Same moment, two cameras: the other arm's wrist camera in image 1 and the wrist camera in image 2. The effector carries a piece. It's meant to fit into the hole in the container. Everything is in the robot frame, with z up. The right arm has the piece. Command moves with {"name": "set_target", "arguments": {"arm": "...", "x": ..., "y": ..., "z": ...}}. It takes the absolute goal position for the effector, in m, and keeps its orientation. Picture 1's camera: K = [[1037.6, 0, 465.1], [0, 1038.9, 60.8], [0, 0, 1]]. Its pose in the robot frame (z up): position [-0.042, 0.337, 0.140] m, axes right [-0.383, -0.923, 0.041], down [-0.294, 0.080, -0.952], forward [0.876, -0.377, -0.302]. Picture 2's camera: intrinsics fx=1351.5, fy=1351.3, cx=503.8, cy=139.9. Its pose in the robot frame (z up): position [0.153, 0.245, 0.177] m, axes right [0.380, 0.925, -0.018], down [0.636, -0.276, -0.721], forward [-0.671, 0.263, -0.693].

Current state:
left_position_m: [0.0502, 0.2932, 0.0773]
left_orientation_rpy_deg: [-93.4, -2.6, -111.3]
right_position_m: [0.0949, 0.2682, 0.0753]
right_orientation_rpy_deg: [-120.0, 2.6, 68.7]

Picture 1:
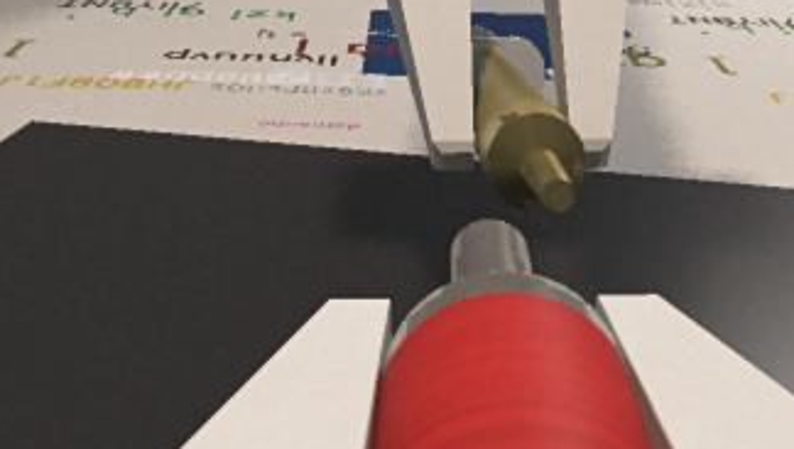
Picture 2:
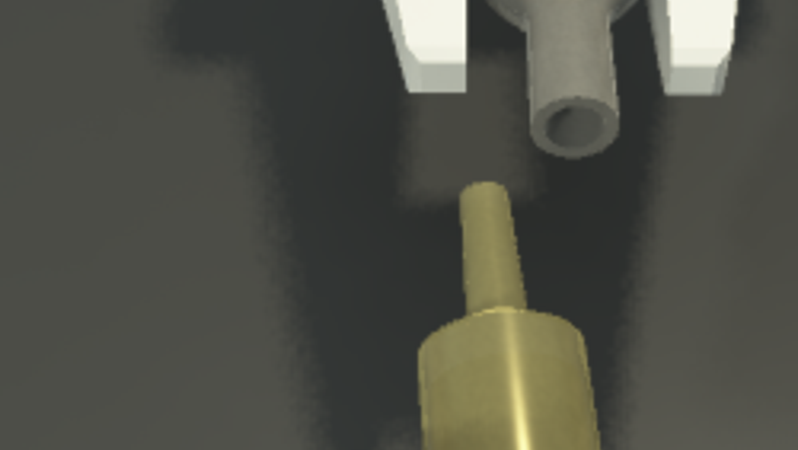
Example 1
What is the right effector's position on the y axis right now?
0.2682
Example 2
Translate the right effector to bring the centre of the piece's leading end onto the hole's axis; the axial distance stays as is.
{"name": "set_target", "arguments": {"arm": "right", "x": 0.0982, "y": 0.2771, "z": 0.0720}}
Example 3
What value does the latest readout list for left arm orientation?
[-93.4, -2.6, -111.3]
